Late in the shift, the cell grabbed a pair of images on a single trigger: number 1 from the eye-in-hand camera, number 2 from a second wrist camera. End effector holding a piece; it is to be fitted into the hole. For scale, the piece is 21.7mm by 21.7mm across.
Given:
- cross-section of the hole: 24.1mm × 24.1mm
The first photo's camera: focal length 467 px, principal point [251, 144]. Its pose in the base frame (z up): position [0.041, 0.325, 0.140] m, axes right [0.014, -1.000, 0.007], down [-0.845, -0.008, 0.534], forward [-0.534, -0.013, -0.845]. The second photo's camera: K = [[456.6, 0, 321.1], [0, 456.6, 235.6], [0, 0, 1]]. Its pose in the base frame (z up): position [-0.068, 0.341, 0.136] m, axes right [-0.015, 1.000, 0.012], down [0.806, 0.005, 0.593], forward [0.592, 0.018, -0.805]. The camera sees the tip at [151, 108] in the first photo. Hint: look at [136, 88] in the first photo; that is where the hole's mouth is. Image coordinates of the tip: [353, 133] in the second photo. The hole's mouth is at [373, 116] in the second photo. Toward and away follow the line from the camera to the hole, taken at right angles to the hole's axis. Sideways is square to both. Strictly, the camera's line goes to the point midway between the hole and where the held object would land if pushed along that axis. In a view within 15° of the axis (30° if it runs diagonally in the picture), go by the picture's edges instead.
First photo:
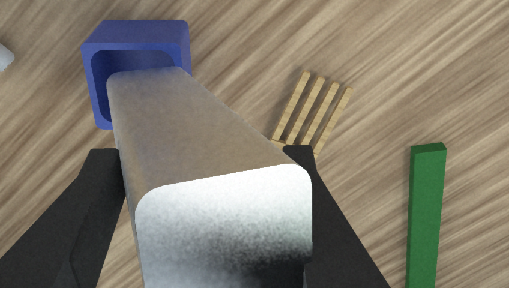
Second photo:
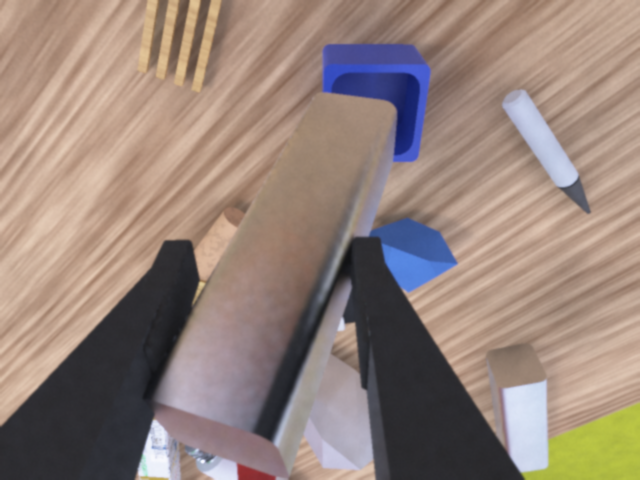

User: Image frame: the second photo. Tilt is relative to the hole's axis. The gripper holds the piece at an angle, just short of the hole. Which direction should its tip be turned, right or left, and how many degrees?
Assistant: Left, 21 degrees
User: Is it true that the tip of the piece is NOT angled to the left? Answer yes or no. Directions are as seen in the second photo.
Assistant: yes
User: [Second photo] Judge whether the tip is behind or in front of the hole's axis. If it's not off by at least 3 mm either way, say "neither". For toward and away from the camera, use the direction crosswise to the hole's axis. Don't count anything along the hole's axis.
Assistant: neither
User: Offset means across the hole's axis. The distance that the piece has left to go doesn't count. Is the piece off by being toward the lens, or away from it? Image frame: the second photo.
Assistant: Toward the lens, 2 mm.
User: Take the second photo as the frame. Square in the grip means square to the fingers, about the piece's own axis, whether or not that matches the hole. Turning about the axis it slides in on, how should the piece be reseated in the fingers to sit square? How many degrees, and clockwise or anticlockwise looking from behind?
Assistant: 2 degrees clockwise
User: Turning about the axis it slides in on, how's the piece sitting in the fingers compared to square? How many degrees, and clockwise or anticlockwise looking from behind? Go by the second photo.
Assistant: 2 degrees anticlockwise
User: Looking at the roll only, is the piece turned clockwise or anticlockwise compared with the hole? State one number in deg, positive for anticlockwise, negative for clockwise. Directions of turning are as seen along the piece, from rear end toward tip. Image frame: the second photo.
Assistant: 1
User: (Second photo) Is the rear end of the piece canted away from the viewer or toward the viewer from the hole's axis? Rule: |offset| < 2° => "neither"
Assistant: away
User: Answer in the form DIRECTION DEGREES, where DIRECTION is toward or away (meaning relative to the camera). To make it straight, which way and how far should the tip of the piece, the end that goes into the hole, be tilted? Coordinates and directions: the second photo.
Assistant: away 9
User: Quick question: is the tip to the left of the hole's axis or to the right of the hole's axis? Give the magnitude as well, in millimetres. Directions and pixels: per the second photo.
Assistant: left, 6 mm
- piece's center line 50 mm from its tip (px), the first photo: [186, 172]
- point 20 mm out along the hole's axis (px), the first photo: [120, 121]
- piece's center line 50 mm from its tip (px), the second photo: [284, 288]
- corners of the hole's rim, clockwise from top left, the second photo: [331, 72], [422, 72], [411, 155], [330, 155]
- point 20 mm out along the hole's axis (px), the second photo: [382, 147]
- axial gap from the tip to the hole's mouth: 12 mm
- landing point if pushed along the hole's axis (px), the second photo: [350, 115]
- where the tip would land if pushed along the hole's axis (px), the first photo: [158, 89]
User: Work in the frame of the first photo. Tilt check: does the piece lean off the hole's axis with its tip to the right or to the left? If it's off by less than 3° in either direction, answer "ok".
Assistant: left
